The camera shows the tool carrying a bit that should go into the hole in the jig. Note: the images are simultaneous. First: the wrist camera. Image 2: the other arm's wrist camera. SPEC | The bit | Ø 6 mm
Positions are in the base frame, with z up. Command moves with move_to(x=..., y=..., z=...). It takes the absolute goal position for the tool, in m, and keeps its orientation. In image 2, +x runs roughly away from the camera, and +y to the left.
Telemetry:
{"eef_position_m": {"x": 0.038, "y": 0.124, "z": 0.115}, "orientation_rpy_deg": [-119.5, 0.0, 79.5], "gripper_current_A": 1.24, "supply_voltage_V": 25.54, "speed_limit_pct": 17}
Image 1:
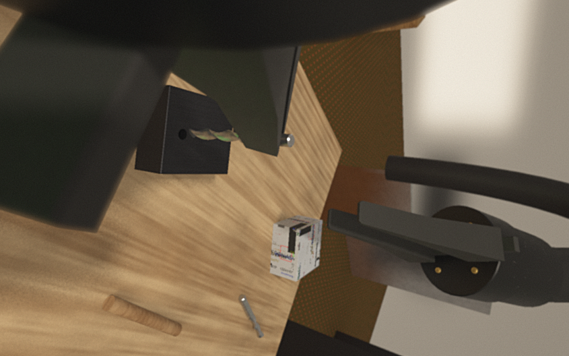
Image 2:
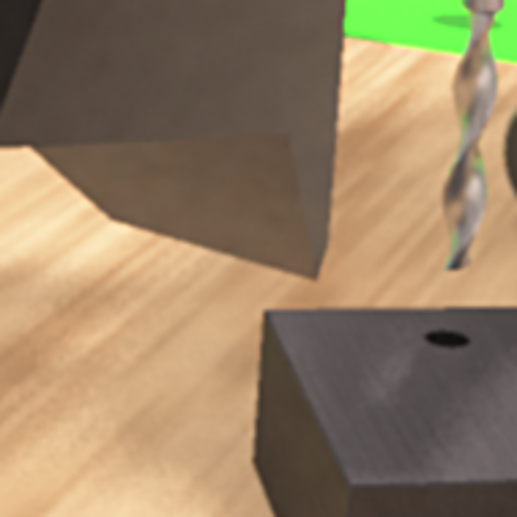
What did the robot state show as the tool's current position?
{"x": 0.038, "y": 0.124, "z": 0.115}

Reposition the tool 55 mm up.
move_to(x=0.038, y=0.124, z=0.170)
